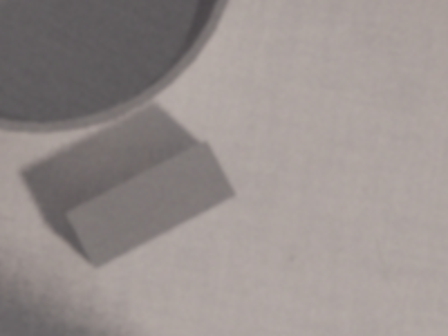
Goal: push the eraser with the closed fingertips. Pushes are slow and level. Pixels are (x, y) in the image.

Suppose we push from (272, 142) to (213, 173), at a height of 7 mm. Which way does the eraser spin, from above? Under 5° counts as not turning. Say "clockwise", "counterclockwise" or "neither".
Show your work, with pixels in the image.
In the image, it goes mostly left.
The center of mass is at (151, 206).
The push's line passes through the center of mass.
Pushing left, through the center of mass, slides it with almost no turn.
Answer: neither
